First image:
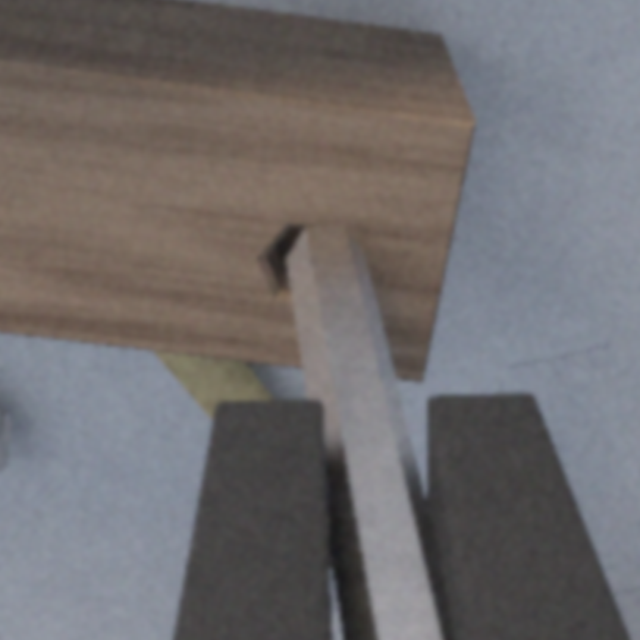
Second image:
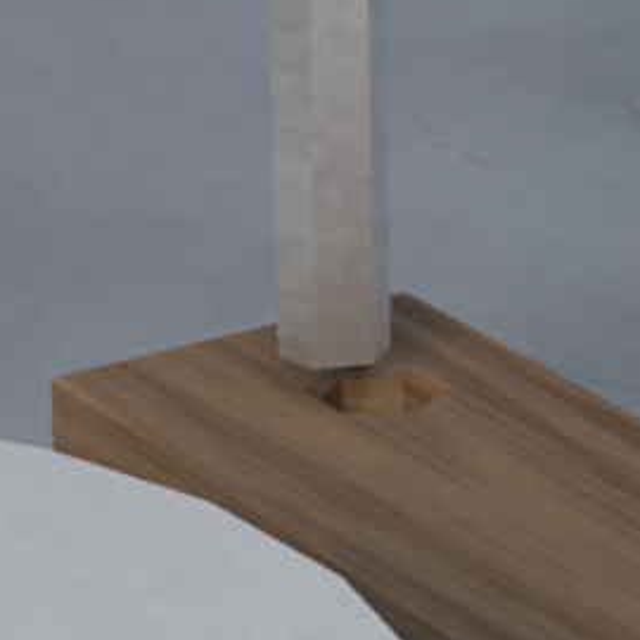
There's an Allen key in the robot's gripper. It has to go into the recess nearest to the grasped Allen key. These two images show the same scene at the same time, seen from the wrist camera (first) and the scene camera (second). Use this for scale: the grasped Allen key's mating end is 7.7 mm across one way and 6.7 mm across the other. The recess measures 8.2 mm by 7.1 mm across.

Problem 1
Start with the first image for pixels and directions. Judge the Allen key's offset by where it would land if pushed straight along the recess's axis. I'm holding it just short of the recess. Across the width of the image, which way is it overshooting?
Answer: To the right.
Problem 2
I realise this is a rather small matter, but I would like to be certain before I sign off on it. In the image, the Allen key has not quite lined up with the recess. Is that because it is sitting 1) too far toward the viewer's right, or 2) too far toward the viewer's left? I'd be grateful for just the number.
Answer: 1
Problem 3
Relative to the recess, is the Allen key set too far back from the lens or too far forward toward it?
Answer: Too far forward toward the lens, 2.0 mm.
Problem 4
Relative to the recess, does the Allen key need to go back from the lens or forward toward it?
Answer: Back from the lens, 2.0 mm.
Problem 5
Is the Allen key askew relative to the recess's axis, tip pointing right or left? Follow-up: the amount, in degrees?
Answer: 2° left
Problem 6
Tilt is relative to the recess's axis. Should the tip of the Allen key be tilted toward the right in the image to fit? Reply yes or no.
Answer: yes
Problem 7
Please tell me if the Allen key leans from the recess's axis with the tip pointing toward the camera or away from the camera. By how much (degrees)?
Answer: 1° toward
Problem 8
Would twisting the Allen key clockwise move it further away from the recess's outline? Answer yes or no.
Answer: No
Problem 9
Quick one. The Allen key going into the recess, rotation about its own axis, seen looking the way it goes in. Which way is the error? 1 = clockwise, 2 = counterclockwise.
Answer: 2
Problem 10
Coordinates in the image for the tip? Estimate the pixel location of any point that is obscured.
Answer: (325, 255)
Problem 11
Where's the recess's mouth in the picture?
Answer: (306, 264)
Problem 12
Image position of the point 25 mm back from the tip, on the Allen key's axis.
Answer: (351, 387)
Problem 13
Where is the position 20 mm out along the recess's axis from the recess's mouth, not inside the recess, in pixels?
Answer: (313, 362)
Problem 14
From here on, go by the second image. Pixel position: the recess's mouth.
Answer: (376, 388)
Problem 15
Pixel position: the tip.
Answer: (334, 357)
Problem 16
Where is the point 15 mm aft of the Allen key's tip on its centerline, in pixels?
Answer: (330, 142)
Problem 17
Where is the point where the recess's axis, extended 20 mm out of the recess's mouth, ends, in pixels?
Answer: (375, 105)
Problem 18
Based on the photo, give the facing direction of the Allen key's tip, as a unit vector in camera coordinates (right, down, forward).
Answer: [0.03, 0.94, 0.35]
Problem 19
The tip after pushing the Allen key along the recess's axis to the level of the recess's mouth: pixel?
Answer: (334, 388)
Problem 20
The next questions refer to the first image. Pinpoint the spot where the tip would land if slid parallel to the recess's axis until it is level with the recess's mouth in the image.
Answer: (324, 245)
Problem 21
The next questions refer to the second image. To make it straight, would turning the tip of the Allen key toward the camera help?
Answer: No
